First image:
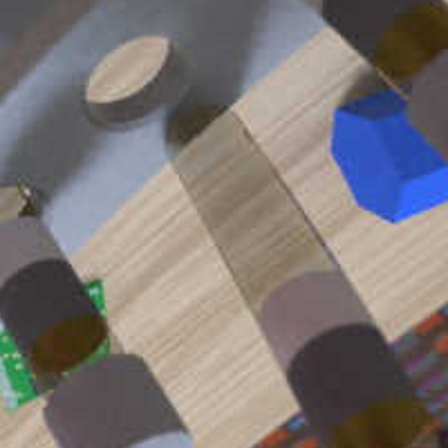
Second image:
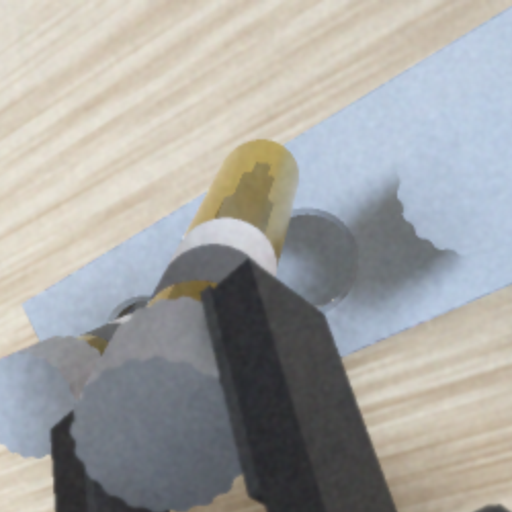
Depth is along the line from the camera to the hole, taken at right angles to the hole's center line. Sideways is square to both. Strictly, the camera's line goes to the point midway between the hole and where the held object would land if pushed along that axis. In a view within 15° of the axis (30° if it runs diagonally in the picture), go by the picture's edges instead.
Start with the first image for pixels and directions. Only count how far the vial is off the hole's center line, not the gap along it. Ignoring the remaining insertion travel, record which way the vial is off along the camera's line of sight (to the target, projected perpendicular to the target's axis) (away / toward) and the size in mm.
Away, 16 mm
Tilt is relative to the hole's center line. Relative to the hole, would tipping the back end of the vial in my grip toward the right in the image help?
Yes
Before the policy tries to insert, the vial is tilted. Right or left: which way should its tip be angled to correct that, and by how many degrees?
Left, 5 degrees
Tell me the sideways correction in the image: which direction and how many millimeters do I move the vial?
Left, 2 mm
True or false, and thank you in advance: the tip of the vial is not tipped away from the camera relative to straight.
False
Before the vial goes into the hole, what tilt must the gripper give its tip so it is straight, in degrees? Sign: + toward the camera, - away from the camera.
+15°
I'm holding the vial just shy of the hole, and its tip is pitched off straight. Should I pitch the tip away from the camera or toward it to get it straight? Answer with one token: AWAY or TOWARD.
TOWARD
